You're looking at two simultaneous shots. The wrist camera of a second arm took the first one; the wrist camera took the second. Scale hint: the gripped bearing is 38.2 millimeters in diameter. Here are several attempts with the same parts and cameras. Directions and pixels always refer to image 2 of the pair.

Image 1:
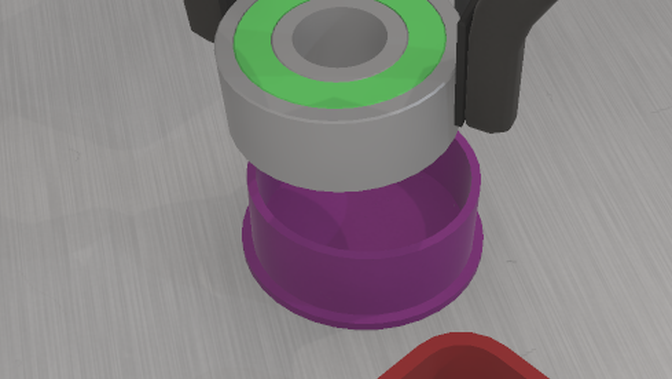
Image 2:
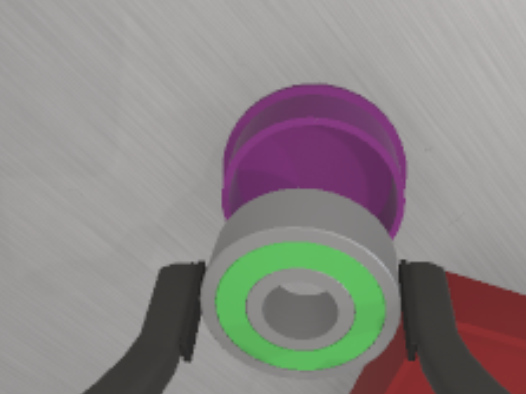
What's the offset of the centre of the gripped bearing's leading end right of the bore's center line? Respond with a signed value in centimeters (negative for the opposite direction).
-0.11
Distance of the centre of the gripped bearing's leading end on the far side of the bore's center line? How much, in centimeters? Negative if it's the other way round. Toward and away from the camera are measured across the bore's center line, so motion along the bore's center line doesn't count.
0.53
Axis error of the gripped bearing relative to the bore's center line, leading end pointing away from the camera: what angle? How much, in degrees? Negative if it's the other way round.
-2
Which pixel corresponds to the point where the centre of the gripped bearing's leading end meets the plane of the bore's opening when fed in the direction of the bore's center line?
(308, 225)
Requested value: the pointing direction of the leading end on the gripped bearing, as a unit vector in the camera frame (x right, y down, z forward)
[0.03, -0.59, 0.81]

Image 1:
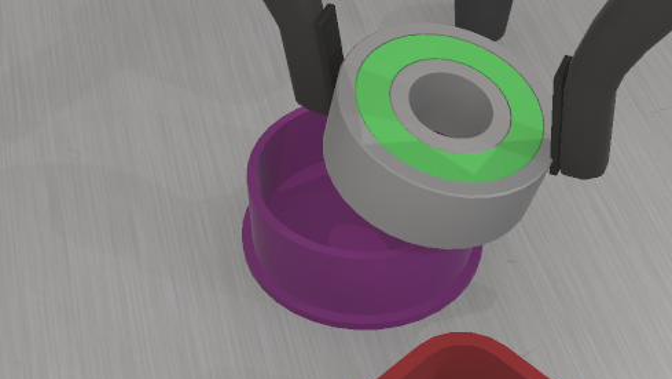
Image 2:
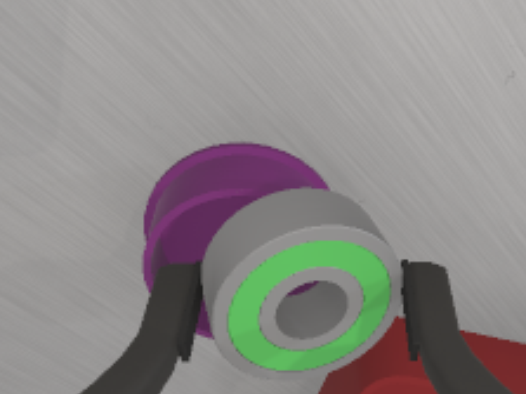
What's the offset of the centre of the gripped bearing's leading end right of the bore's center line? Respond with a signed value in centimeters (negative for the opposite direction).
1.07
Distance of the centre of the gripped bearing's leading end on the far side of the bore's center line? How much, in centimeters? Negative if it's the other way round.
-0.42
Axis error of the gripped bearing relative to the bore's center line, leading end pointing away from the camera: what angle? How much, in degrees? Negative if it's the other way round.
0
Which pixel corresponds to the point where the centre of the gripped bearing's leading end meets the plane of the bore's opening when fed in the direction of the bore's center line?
(293, 256)
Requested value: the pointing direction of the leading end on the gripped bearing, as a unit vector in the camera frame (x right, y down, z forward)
[-0.31, -0.58, 0.75]

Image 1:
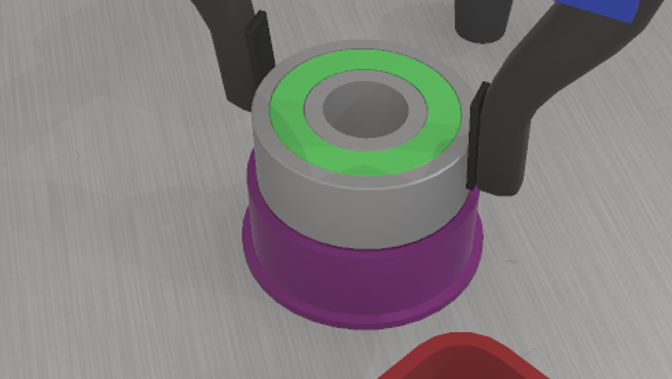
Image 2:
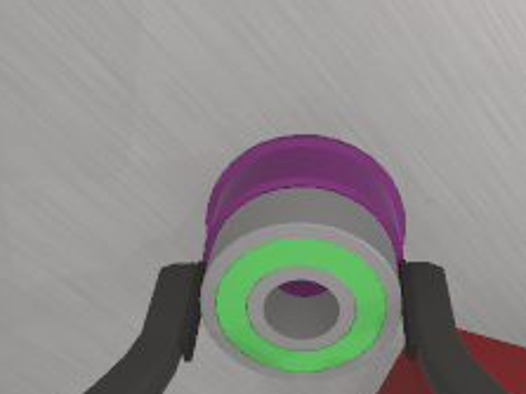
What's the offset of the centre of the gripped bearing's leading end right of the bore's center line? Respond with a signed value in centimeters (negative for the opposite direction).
0.00
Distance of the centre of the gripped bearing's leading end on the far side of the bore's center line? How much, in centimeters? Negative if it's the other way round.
0.00
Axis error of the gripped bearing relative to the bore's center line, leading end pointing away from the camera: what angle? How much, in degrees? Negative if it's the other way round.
0
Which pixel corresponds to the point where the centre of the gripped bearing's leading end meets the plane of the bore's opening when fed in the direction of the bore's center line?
(304, 268)
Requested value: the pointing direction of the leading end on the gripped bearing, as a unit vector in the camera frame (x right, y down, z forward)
[-0.01, -0.56, 0.83]

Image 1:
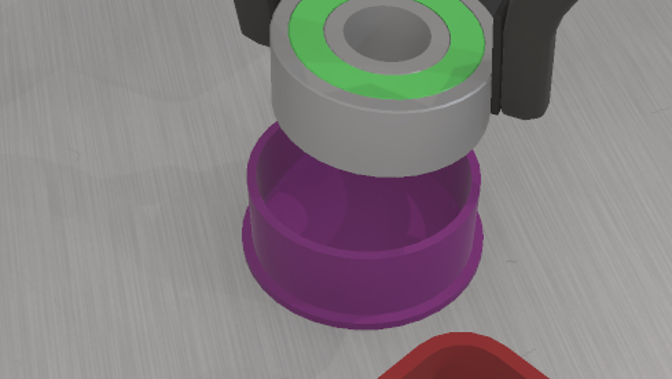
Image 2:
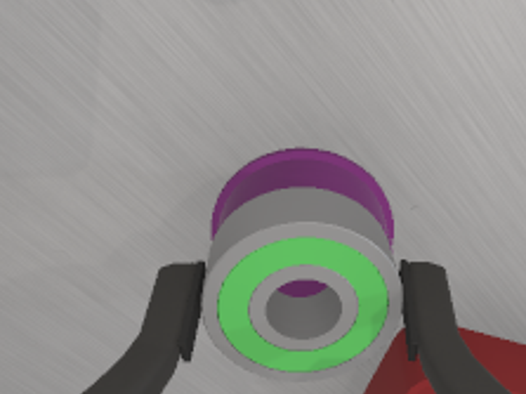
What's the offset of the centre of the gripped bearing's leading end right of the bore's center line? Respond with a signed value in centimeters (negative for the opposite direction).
-0.05
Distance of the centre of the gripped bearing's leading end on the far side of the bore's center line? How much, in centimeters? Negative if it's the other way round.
-0.73
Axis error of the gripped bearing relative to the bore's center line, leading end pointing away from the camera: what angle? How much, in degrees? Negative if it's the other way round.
0
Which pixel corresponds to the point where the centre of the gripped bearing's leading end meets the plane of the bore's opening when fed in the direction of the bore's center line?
(301, 242)
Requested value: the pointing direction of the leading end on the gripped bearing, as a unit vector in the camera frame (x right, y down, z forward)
[-0.09, -0.55, 0.83]

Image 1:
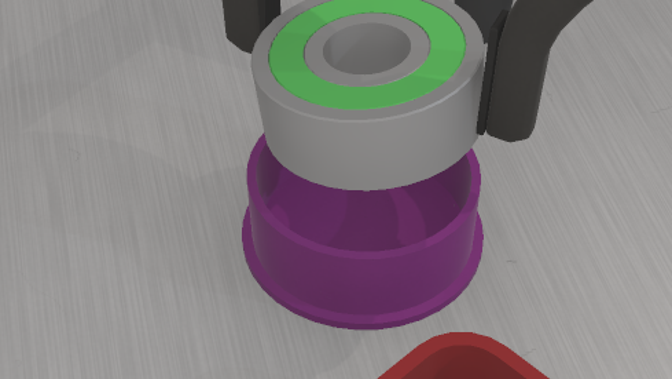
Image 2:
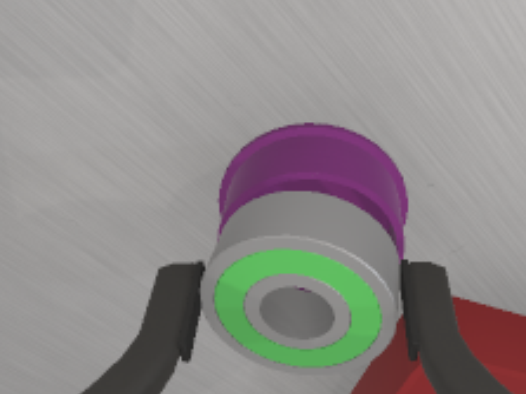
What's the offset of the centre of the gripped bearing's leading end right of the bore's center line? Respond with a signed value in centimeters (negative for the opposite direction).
-0.04
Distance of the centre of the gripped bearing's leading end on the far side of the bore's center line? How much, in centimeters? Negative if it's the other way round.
-0.38
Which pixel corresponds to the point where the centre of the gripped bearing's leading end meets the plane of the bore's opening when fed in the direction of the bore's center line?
(310, 237)
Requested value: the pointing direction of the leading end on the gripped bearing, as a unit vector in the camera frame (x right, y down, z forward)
[0.12, -0.66, 0.74]

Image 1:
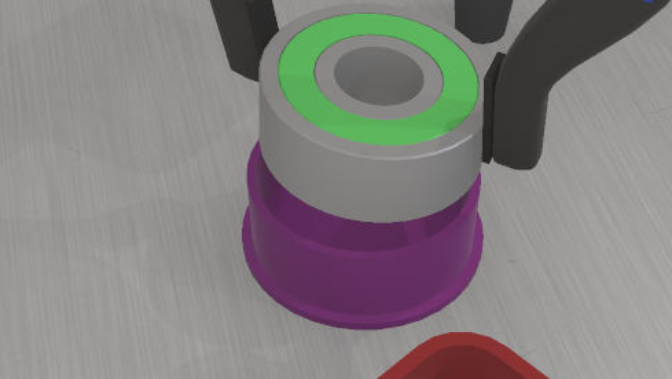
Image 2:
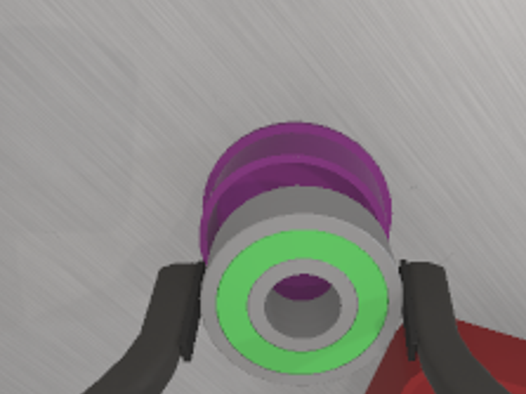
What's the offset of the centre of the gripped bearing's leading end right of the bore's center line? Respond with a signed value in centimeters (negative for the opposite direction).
0.21
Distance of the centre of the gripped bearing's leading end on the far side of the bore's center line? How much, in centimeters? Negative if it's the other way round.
0.12
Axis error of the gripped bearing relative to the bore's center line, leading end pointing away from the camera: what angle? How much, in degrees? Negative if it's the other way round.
1
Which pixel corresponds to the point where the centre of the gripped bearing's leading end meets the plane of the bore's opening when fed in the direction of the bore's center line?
(303, 250)
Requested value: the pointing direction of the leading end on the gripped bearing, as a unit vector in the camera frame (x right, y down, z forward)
[-0.07, -0.47, 0.88]
